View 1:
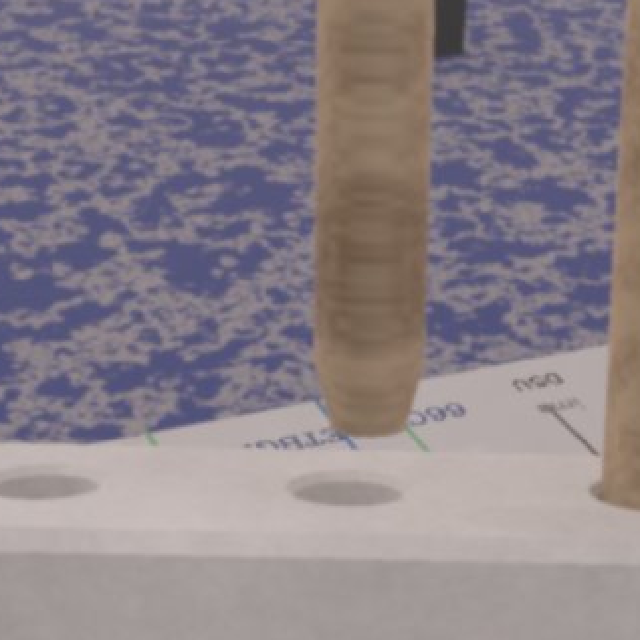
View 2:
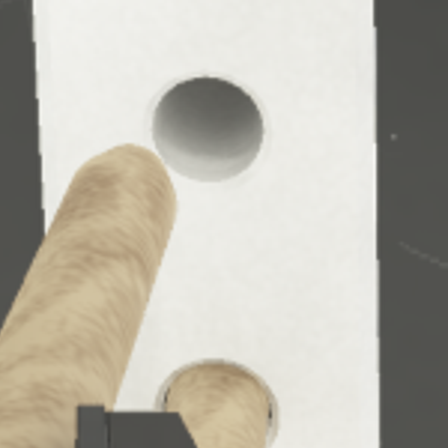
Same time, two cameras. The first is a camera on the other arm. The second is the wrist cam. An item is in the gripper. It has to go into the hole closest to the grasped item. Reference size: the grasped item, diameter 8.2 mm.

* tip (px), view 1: (368, 426)
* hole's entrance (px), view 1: (349, 487)
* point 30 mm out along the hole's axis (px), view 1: (355, 102)
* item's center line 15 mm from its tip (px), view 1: (371, 227)
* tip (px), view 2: (131, 179)
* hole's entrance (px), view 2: (206, 133)
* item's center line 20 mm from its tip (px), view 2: (89, 284)
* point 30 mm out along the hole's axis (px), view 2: (175, 288)
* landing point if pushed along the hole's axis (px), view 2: (139, 150)
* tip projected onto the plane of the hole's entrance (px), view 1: (366, 507)

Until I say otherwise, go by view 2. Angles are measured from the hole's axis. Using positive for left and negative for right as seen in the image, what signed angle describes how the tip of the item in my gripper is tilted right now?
-2°

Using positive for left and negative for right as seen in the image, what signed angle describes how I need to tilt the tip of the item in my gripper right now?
2°

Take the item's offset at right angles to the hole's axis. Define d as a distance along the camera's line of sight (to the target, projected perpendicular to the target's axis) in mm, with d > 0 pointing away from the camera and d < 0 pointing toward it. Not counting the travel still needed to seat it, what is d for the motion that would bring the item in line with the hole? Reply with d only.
-3

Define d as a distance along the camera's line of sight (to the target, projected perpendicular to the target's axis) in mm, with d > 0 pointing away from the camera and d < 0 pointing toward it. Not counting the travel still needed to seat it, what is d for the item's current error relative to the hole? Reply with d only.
3

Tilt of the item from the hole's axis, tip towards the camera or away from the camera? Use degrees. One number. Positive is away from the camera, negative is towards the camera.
0
